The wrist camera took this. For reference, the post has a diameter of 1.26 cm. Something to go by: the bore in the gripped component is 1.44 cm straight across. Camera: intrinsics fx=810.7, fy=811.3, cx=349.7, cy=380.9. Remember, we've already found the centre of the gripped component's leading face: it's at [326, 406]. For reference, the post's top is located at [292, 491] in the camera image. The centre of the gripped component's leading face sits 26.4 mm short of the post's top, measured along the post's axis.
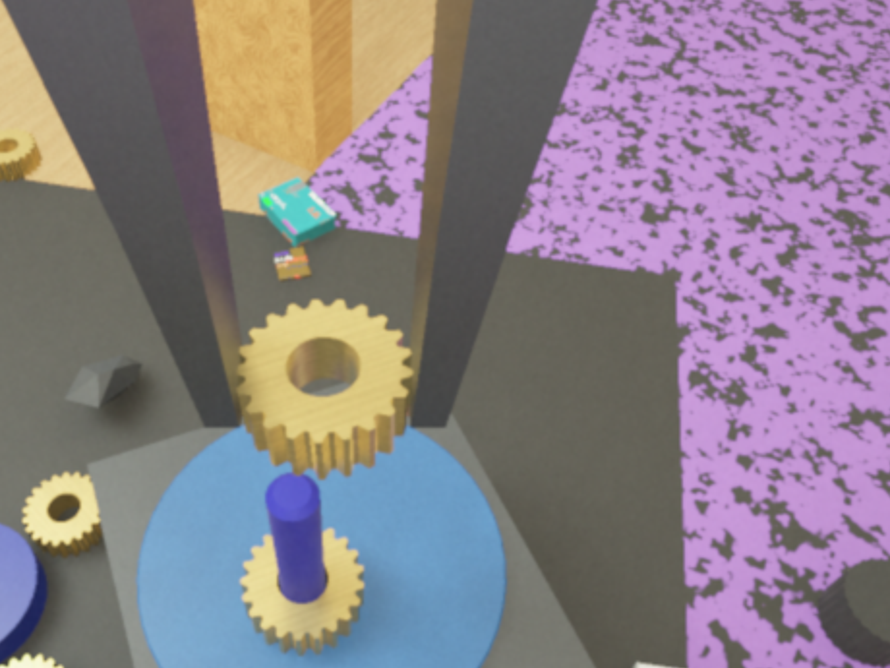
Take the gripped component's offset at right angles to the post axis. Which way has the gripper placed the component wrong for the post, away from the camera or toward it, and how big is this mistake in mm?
Away from the camera, 4.3 mm.
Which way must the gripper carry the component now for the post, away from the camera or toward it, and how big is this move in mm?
Toward the camera, 4.3 mm.
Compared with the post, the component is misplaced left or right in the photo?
Right
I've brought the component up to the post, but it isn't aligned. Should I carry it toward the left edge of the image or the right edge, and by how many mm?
The left edge, 8.7 mm
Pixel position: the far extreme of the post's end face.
[291, 475]
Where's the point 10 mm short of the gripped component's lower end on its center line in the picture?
[324, 377]
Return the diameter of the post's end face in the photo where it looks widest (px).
38
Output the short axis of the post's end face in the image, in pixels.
33
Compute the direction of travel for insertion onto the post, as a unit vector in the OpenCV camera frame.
[0.00, 0.59, 0.81]
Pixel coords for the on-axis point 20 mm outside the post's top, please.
[286, 444]
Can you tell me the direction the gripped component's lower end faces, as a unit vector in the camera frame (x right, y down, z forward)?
[0.02, 0.59, 0.81]
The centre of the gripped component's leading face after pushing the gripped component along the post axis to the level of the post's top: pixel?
[329, 472]
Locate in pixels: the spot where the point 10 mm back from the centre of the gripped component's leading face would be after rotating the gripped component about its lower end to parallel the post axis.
[325, 377]
